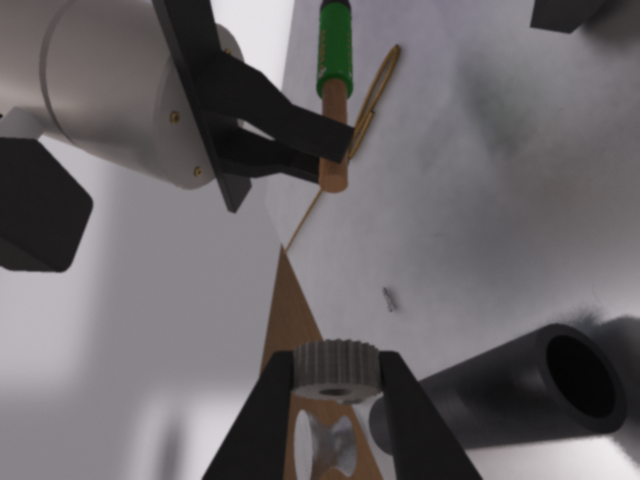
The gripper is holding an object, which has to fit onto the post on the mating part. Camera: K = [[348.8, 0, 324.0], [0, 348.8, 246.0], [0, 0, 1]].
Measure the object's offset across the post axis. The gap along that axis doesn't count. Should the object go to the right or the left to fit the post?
It should go to the left.
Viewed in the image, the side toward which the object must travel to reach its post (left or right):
Left
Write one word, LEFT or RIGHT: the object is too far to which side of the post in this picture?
RIGHT
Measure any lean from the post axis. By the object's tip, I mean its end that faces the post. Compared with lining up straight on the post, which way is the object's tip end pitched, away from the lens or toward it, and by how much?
Away from the lens, 4°
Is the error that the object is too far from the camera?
Yes
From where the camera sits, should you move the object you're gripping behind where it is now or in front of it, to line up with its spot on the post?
In front
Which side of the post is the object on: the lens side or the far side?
the far side
